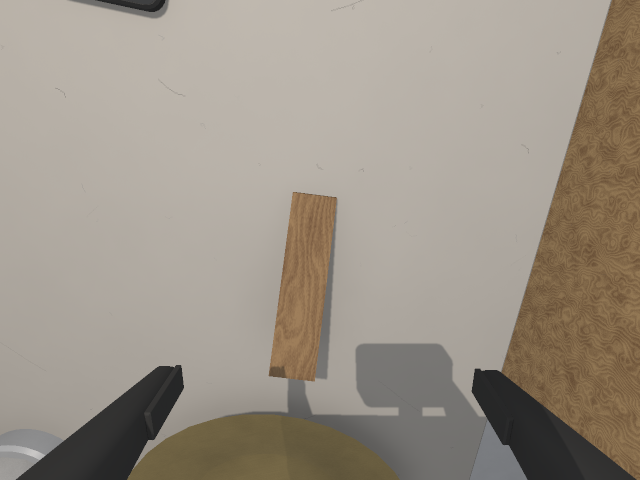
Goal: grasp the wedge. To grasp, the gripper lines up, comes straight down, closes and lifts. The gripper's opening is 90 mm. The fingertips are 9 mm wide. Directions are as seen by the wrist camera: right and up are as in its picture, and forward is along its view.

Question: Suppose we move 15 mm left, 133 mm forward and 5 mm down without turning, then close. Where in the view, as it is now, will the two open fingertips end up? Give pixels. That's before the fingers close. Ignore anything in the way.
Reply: [236, 308] and [367, 309]

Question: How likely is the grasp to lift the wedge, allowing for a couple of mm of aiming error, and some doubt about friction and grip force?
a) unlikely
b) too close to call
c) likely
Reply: c

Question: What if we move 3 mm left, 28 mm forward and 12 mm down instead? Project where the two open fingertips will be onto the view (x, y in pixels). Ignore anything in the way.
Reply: [203, 379] and [433, 382]

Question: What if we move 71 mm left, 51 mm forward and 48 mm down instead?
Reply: [71, 438] and [268, 441]
